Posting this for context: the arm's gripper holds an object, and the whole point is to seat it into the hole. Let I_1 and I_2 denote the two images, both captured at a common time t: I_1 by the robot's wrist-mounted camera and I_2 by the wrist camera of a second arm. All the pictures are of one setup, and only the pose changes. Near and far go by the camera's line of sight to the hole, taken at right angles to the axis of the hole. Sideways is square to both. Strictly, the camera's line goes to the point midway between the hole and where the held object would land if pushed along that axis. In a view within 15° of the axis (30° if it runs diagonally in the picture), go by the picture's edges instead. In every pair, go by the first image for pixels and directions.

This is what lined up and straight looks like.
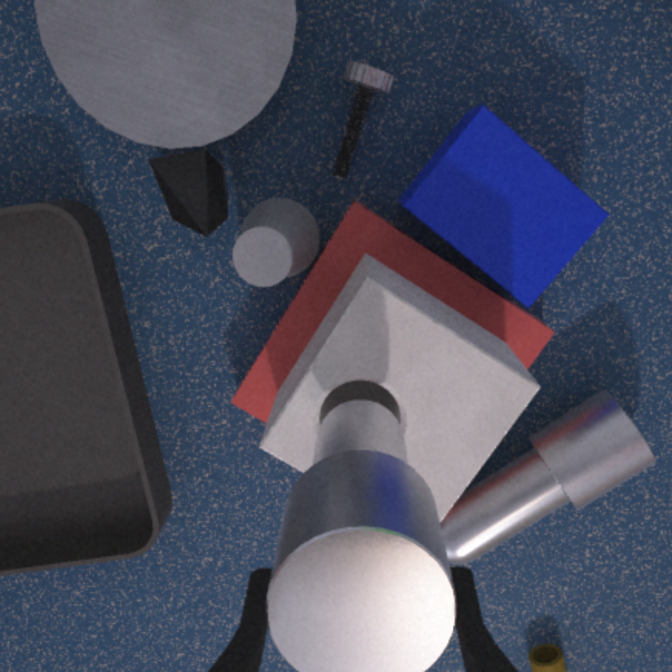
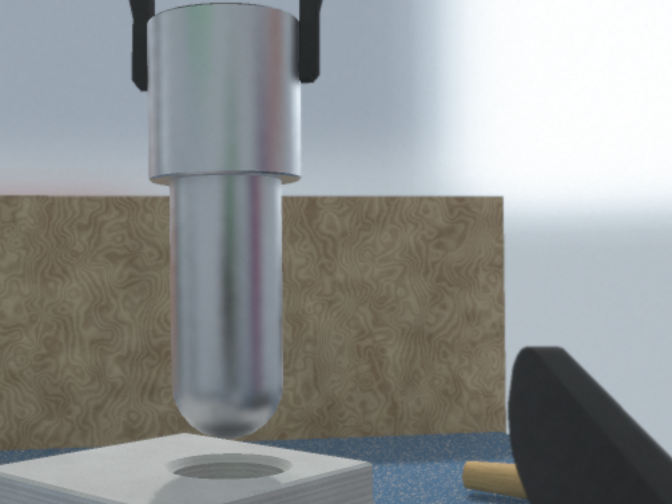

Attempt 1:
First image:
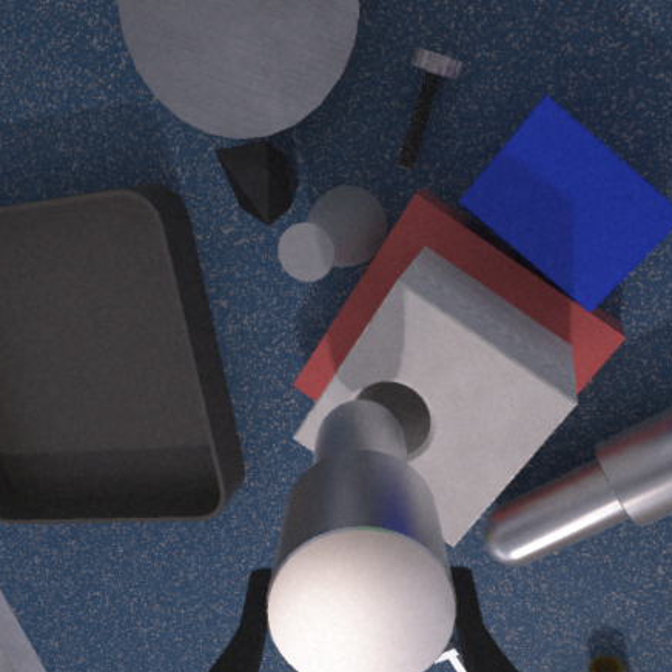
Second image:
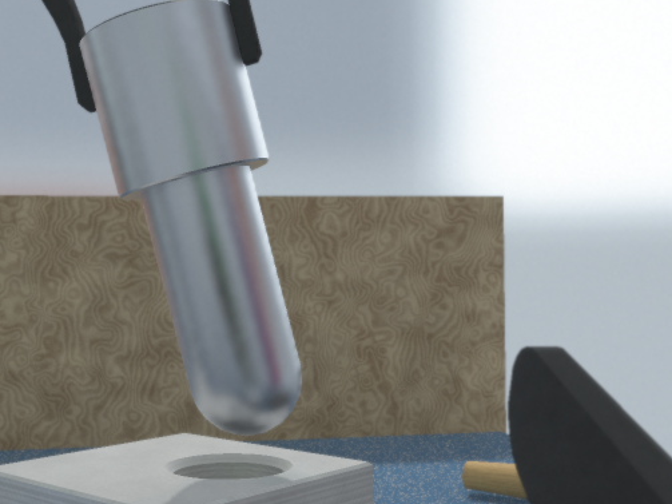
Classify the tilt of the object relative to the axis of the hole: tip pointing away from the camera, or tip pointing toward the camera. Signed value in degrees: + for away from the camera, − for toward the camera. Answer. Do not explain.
9
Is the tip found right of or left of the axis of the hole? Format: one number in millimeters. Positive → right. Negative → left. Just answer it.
-7.6

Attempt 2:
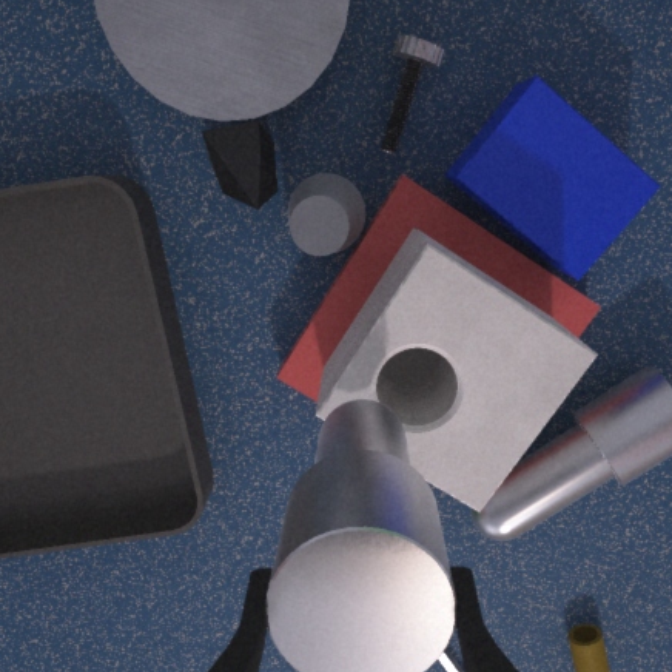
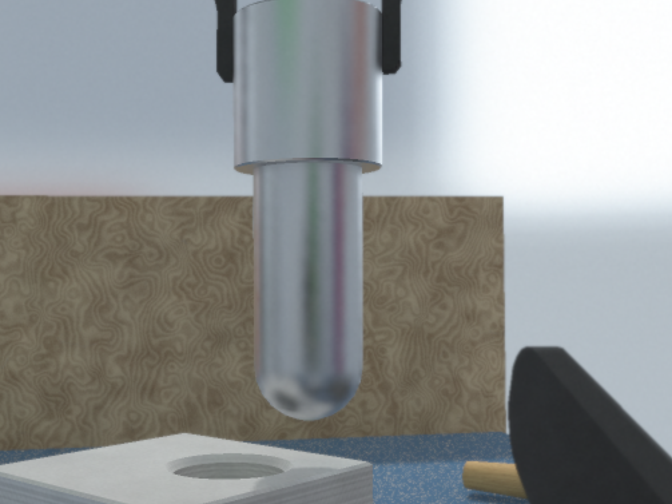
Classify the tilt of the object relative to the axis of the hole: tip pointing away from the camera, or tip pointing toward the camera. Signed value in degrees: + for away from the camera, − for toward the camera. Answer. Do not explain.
0
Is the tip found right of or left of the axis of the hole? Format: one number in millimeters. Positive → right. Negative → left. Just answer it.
-20.1

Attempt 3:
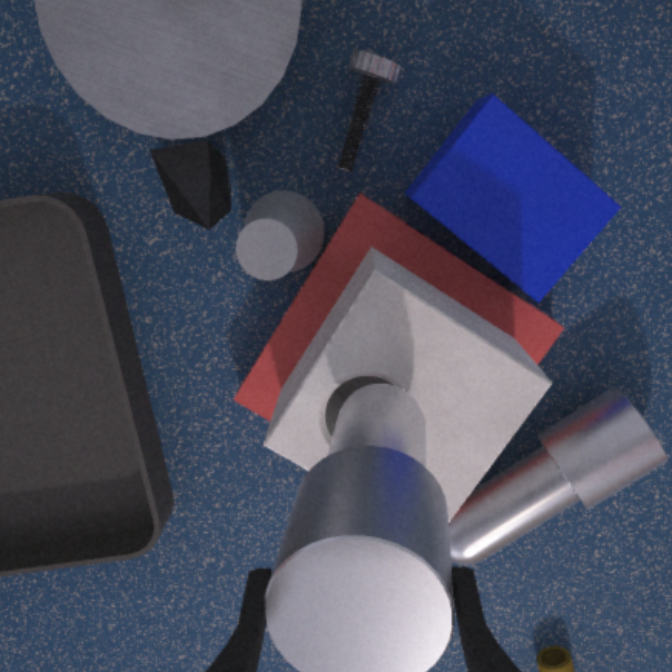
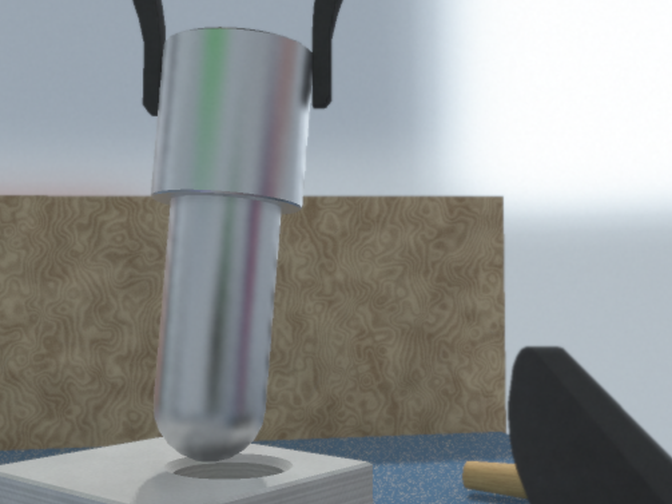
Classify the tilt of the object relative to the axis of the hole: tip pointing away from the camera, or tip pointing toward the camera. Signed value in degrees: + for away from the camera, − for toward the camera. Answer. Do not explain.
-4
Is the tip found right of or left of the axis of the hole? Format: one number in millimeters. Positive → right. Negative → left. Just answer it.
5.5

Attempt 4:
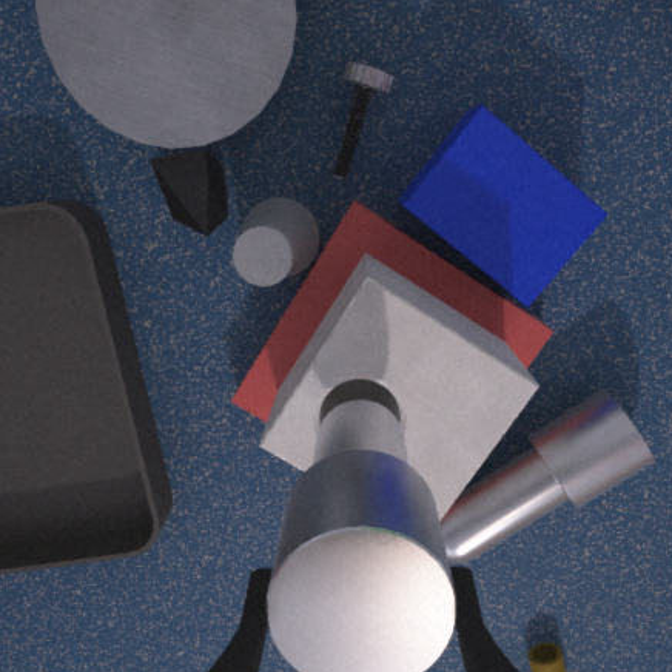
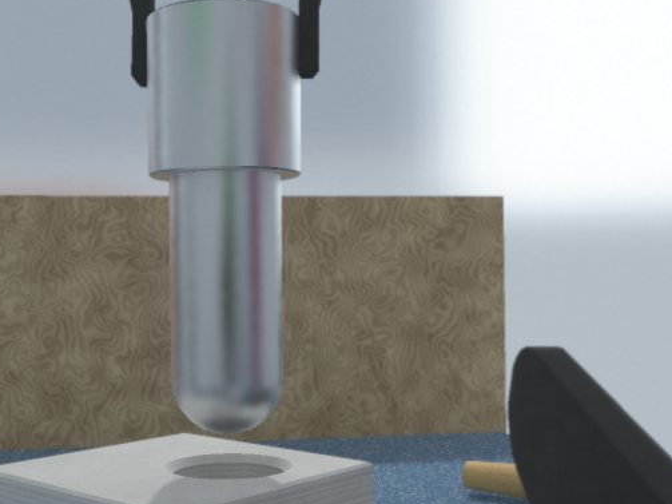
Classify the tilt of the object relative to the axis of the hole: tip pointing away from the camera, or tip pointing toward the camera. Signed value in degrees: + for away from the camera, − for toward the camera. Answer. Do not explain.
0
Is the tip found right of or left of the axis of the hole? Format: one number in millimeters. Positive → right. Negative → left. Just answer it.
0.1

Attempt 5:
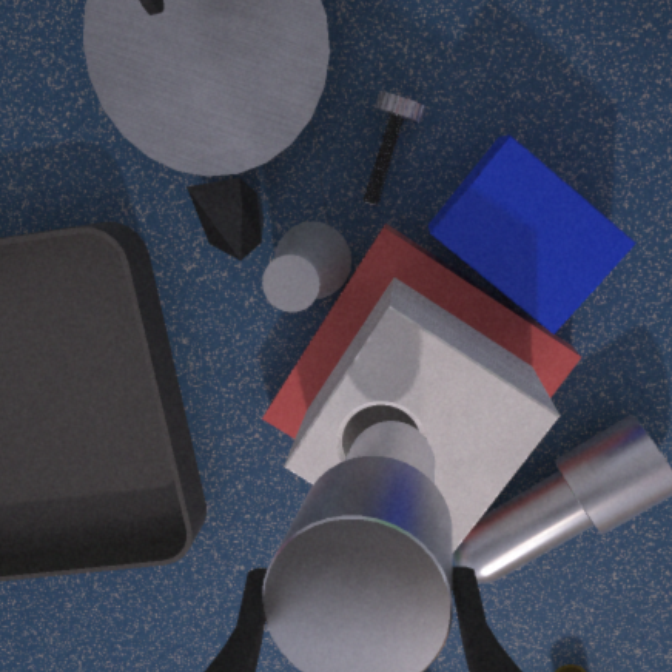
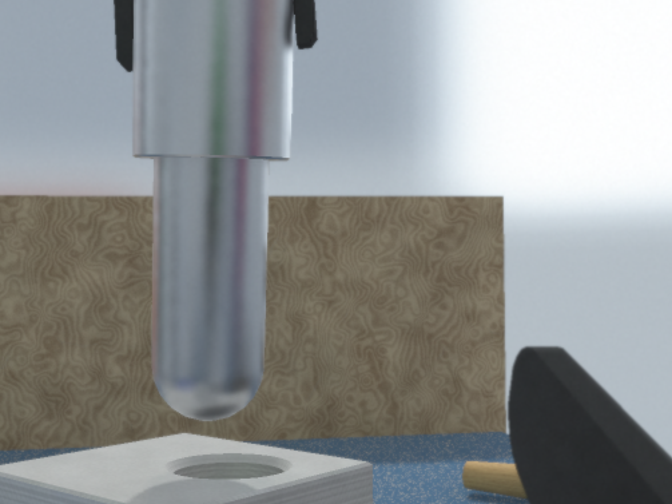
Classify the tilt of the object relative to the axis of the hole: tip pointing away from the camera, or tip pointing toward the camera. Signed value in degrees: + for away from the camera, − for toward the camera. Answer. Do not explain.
5
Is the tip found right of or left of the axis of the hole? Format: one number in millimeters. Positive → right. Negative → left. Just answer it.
4.7
